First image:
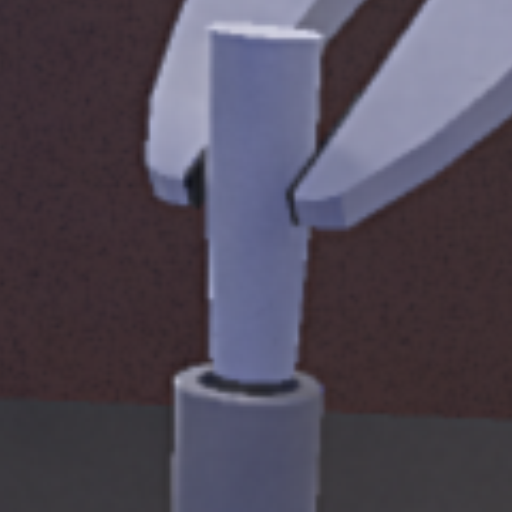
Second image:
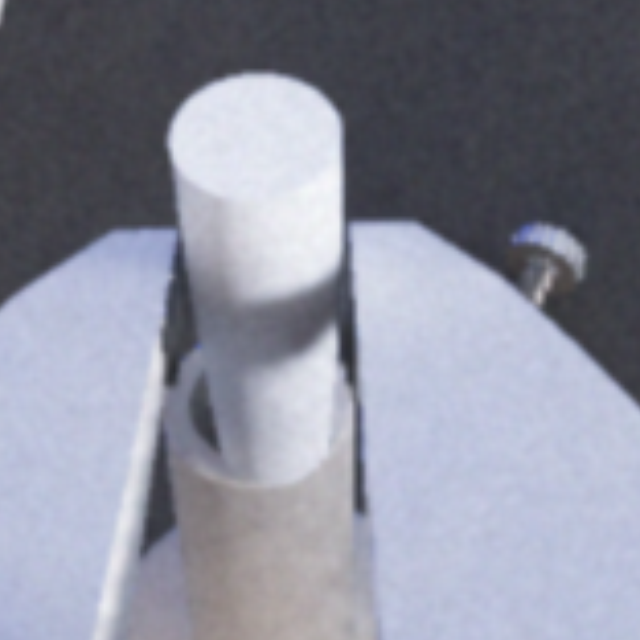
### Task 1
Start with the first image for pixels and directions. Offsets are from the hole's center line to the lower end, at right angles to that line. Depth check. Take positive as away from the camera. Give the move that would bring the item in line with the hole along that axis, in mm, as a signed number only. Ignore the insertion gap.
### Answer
-4.5
